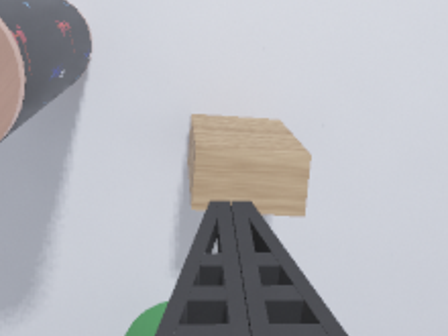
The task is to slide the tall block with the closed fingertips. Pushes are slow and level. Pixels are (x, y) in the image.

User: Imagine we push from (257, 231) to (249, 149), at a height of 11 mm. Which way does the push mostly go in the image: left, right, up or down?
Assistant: up

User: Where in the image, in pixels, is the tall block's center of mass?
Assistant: (240, 159)

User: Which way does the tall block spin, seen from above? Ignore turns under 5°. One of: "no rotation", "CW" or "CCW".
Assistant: CCW
